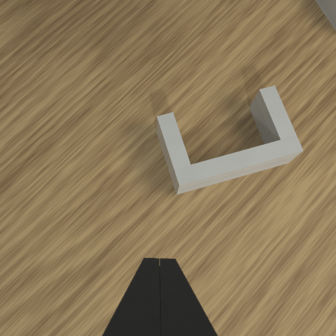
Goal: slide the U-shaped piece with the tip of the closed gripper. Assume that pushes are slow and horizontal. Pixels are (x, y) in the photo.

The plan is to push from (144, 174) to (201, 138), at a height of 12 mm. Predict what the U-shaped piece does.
It slides, and turns clockwise by about 10° (seen from above).
